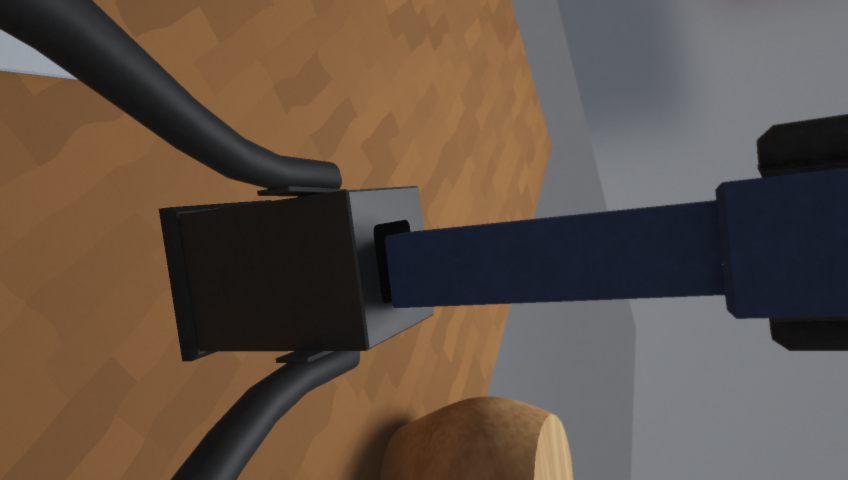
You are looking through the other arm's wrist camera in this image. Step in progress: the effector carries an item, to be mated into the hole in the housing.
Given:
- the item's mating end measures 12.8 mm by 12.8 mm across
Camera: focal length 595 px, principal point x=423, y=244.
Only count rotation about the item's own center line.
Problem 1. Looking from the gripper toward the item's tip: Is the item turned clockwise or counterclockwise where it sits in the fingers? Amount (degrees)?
12 degrees clockwise

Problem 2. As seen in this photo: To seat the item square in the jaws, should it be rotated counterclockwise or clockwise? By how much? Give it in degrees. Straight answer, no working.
12 degrees counterclockwise

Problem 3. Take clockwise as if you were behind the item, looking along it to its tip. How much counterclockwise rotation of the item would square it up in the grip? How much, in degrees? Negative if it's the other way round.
12
